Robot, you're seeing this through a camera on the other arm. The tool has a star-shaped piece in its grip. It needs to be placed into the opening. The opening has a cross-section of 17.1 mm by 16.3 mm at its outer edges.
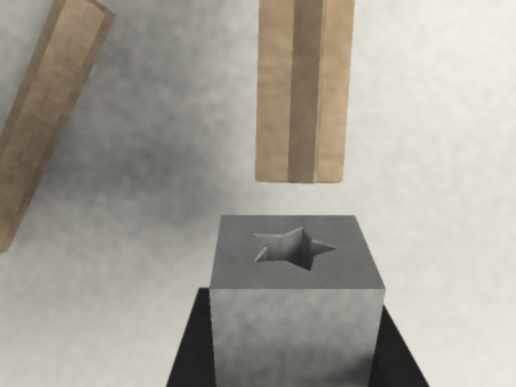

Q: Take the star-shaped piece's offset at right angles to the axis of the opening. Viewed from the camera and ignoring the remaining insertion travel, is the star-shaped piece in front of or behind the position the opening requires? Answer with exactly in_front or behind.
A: in_front
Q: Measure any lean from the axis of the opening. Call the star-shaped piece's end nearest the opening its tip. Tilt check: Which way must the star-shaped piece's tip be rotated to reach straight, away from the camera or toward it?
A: The tip must be rotated 19° away from the camera.
